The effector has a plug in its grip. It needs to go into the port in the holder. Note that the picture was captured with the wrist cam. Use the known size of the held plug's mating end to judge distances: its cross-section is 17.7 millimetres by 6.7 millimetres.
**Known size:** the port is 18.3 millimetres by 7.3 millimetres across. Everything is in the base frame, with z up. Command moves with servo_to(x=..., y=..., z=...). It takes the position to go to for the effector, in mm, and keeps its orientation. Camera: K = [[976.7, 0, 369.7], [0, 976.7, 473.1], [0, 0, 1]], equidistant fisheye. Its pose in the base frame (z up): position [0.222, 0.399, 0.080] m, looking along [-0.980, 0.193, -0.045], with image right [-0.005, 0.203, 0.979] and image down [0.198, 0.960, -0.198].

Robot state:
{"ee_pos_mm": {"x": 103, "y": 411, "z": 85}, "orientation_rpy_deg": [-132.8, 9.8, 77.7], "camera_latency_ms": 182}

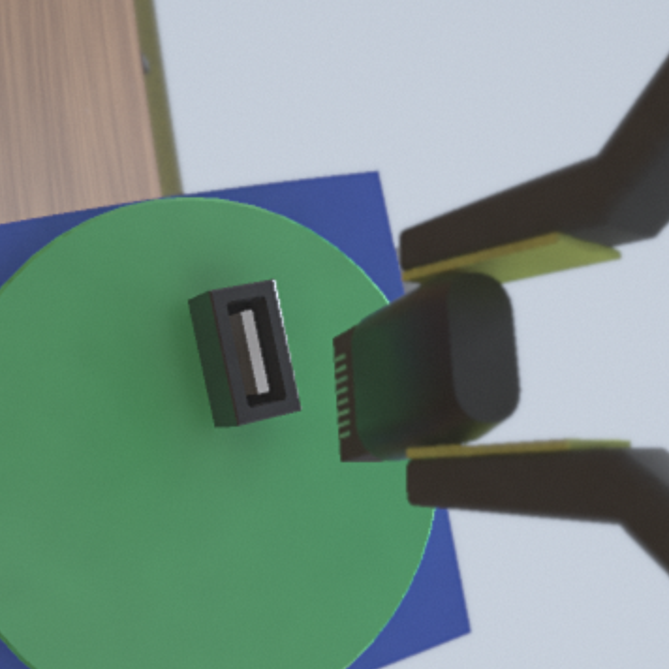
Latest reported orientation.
[-132.8, 9.8, 77.7]

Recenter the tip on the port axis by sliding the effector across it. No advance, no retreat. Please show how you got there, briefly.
Now at {"x": 103, "y": 411, "z": 85}
Move by {"x": -1, "y": -10, "z": 0}
x: 103 - 1 = 102
y: 411 - 10 = 401
z: 85 + 0 = 85
Final answer: servo_to(x=102, y=401, z=85)
